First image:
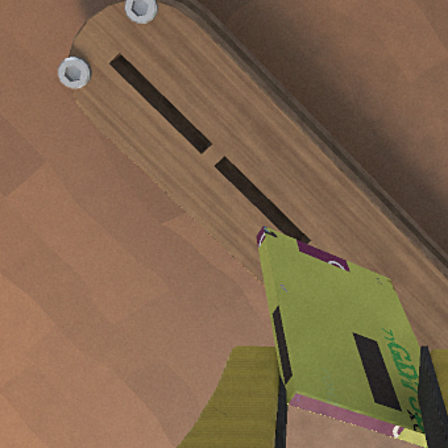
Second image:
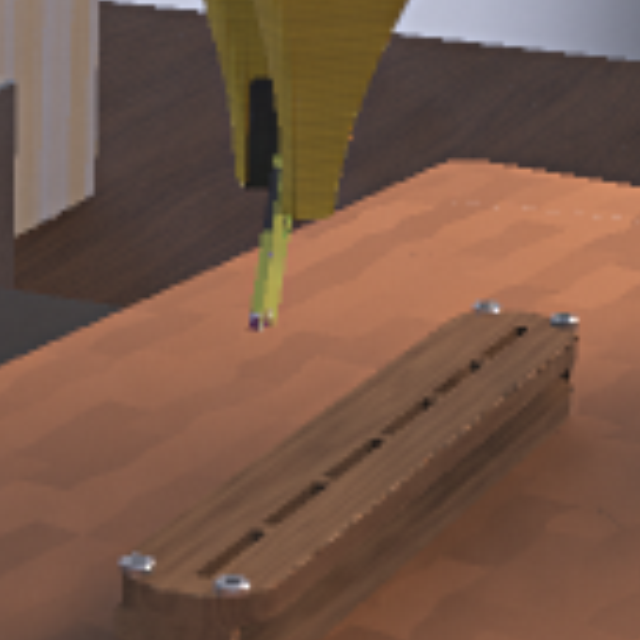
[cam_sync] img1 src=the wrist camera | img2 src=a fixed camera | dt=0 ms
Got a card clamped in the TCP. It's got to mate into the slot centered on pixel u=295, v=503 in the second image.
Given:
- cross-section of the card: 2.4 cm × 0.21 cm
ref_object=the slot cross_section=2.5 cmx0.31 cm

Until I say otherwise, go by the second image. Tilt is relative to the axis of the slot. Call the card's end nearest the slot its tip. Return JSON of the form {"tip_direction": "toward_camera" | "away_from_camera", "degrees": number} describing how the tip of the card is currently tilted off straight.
{"tip_direction": "toward_camera", "degrees": 14}
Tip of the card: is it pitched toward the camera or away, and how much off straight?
Toward, 14°
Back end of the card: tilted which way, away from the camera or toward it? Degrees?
Away from the camera, 14°
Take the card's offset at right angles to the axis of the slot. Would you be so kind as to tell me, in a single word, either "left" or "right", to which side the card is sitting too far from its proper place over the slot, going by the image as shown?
left
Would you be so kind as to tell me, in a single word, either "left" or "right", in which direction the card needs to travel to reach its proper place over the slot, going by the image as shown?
right
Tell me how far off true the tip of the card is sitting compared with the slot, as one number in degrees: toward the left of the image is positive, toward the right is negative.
6°
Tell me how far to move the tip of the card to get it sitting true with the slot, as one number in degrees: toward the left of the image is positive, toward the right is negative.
-6°
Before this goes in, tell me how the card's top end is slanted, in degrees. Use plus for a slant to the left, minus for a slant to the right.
-6°
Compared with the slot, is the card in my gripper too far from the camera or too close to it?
It's too far from the camera.
